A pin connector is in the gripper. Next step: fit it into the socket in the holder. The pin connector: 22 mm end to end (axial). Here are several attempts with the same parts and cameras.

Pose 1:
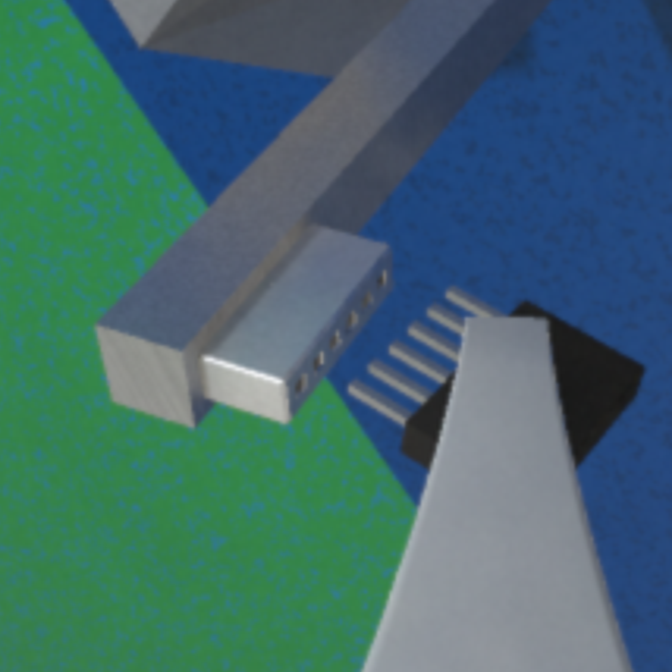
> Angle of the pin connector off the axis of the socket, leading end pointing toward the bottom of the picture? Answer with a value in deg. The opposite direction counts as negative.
-13
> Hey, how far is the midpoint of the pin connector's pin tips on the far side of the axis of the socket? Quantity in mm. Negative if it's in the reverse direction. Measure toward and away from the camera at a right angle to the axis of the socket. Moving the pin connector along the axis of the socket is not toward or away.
2.2
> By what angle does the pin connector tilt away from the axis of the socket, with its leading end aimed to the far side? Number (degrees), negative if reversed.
-1
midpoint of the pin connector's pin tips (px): (402, 336)
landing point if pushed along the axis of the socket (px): (354, 322)

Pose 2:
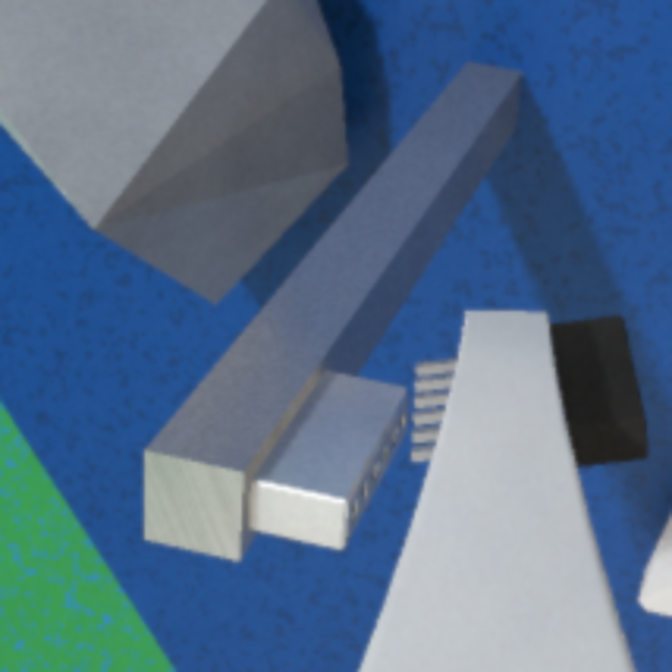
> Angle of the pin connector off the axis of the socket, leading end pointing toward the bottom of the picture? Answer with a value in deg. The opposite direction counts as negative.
19
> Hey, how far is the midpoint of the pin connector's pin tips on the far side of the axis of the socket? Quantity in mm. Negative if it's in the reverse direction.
-0.8
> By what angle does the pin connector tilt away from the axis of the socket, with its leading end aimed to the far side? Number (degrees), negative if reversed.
-4
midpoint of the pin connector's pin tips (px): (414, 409)
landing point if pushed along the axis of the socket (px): (391, 404)

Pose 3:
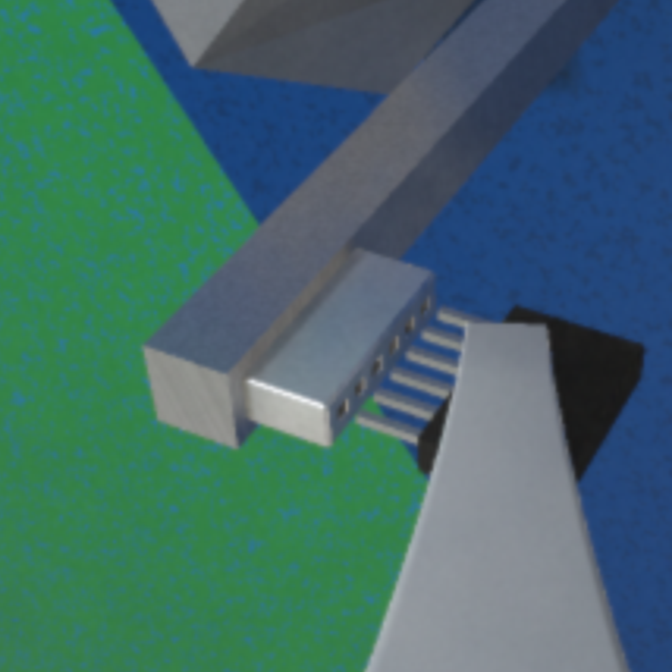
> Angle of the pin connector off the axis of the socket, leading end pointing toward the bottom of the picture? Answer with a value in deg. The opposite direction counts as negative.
0
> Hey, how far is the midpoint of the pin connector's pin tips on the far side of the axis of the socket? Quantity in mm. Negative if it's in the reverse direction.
0.0
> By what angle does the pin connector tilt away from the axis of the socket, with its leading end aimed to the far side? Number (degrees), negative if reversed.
0
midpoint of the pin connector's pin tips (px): (400, 362)
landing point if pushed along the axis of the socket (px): (385, 357)

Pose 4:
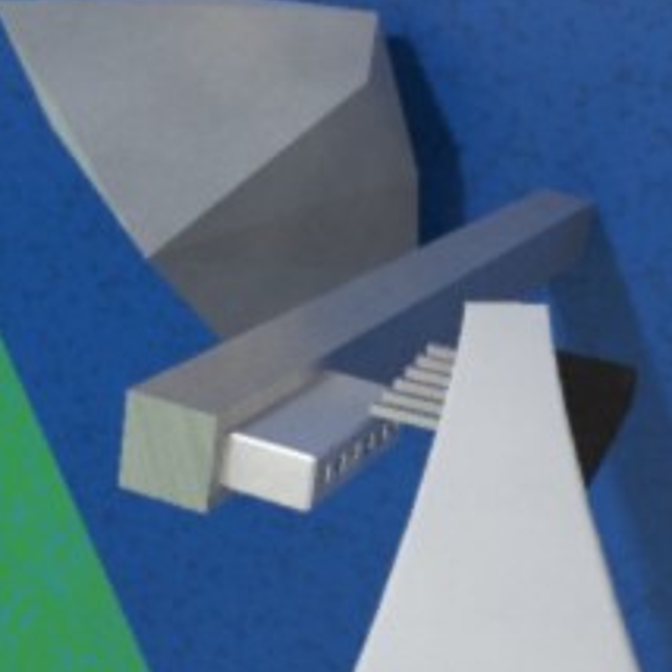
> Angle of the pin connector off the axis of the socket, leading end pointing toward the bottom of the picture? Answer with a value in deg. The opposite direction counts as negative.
3
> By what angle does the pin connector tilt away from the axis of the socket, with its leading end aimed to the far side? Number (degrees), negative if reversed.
-3
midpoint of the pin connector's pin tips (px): (401, 376)
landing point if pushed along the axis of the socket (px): (384, 371)
